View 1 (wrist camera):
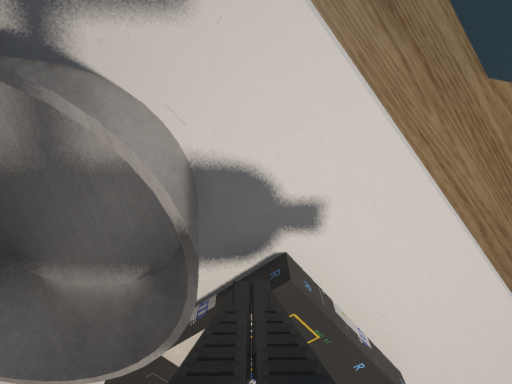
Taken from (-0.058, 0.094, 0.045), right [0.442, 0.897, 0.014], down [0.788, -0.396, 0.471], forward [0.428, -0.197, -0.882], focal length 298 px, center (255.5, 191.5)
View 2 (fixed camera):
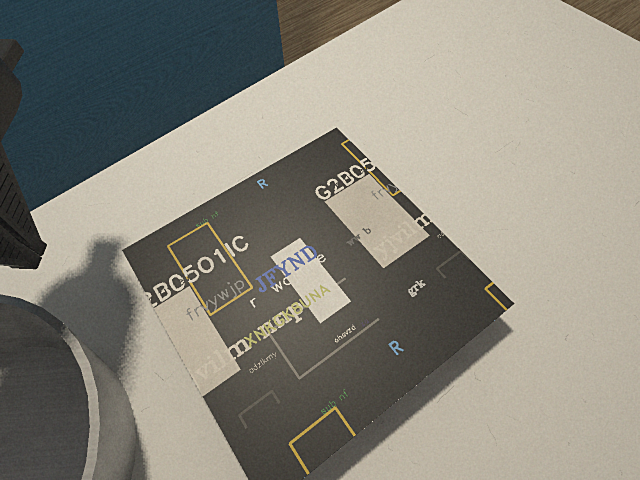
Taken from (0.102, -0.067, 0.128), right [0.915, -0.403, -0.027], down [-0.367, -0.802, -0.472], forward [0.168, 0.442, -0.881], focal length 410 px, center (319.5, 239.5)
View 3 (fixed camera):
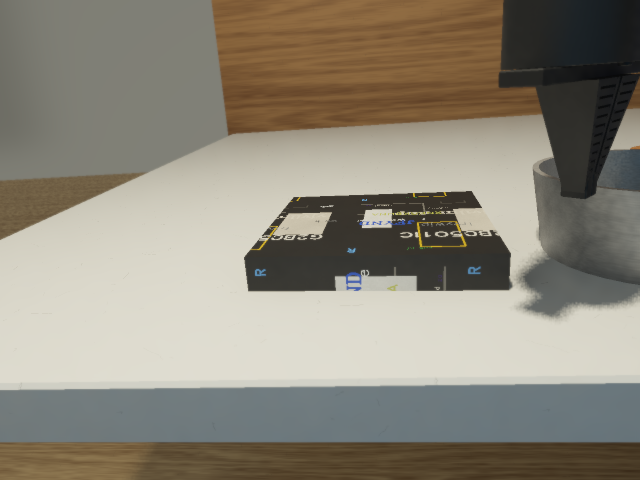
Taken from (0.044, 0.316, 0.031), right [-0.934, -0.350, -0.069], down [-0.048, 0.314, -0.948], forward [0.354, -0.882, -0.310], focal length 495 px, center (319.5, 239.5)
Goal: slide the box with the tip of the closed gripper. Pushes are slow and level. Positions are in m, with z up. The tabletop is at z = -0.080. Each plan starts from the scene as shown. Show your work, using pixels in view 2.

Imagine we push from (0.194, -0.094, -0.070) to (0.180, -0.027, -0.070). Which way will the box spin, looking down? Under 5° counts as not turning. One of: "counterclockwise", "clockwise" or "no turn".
Center of mass: (309, 283)
Path: (550, 426) to (440, 305)
Looking along the push, its line passes 0.046 m right of the center of mass.
Pushing on the right turns it counterclockwise.
Answer: counterclockwise

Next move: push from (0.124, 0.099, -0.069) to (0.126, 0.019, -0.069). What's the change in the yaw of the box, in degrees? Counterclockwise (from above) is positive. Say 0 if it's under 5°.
Center of mass: (309, 283)
Path: (252, 161) to (306, 269)
Looking along the push, its line passes 0.002 m left of the center of mass.
That leaves almost no lever to turn it.
Answer: 0

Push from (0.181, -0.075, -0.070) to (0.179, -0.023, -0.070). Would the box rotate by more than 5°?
Center of mass: (309, 283)
Path: (499, 398) to (434, 298)
Looking along the push, its line passes 0.053 m right of the center of mass.
Pushing on the right turns it counterclockwise.
Answer: Yes

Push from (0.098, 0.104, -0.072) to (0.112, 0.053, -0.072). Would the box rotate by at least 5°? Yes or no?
Center of mass: (309, 283)
Path: (210, 172) to (259, 230)
Looking along the push, its line passes 0.002 m right of the center of mass.
That leaves almost no lever to turn it.
Answer: No

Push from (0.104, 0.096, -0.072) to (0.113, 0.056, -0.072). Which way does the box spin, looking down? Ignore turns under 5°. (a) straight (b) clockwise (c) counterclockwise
Center of mass: (309, 283)
Path: (224, 179) to (259, 225)
Looking along the push, its line passes 0.002 m right of the center of mass.
That leaves almost no lever to turn it.
Answer: a

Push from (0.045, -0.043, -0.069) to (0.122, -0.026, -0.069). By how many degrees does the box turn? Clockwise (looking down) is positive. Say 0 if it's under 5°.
Center of mass: (309, 283)
Path: (186, 461) to (334, 351)
Looking along the push, its line passes 0.036 m right of the center of mass.
Pushing on the right turns it counterclockwise.
Answer: -24
